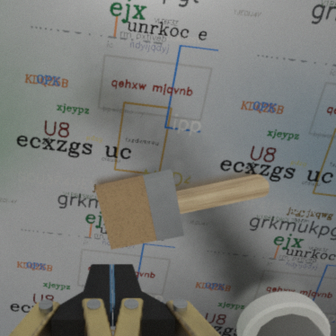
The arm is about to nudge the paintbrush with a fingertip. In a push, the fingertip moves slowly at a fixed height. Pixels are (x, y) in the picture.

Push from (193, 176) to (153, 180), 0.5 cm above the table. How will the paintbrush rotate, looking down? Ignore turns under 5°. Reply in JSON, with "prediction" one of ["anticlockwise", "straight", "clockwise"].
{"prediction": "anticlockwise"}
